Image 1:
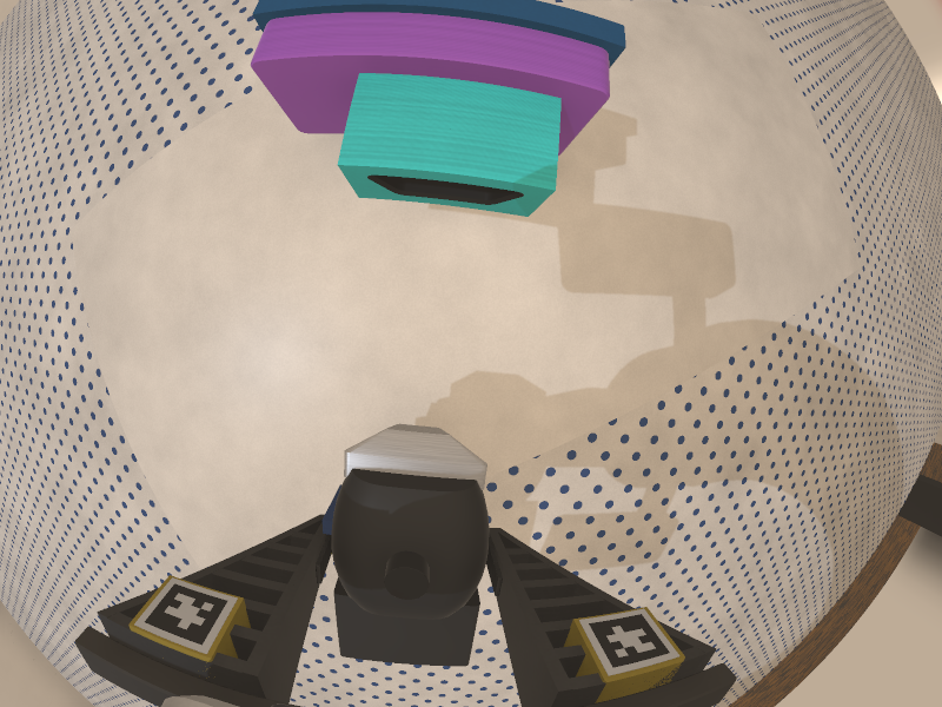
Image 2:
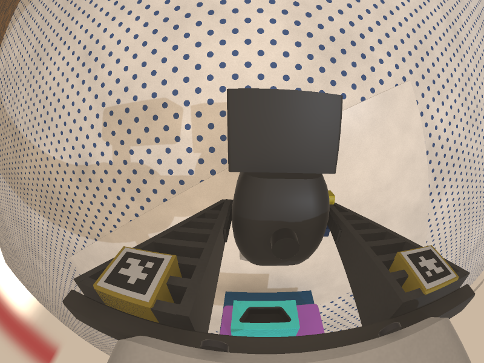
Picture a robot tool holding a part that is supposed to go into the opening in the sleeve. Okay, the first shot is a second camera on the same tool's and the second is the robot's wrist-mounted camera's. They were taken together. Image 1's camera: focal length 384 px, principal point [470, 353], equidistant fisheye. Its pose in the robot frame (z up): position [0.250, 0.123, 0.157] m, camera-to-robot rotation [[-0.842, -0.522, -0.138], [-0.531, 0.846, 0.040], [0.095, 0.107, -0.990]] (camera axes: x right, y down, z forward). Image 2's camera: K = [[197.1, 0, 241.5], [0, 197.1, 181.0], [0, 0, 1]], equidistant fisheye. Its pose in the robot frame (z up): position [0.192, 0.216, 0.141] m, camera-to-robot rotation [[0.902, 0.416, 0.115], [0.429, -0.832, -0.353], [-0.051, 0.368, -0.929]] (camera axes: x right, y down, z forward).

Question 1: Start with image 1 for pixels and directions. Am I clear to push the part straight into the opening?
Yes. It's lined up and straight, so guide it straight in.
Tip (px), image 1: [418, 428]
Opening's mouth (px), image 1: [445, 191]
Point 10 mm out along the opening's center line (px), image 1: [440, 227]
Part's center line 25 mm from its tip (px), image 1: [412, 511]
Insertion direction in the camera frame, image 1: [0.11, -0.99, -0.10]
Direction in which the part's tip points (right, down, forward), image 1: [0.11, -0.99, -0.10]
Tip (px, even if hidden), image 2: [273, 260]
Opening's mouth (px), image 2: [265, 314]
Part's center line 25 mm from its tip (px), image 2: [277, 223]
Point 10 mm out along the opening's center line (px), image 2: [266, 308]
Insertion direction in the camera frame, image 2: [0.01, 0.93, 0.37]
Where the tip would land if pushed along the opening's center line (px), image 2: [265, 314]
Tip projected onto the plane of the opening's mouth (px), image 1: [444, 190]
